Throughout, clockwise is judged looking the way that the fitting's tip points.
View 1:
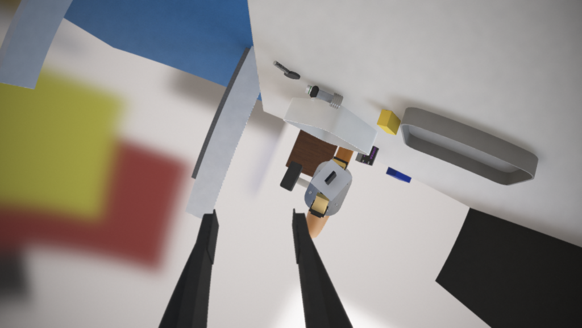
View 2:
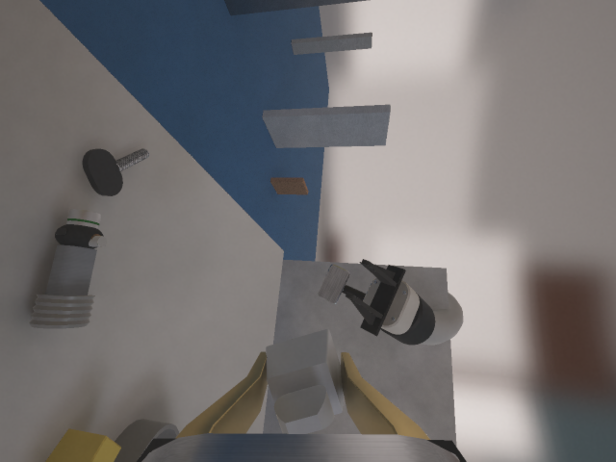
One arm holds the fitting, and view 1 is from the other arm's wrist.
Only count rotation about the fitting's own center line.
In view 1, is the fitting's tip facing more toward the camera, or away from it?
toward
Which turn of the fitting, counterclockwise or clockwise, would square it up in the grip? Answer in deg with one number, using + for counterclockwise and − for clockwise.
-17.7
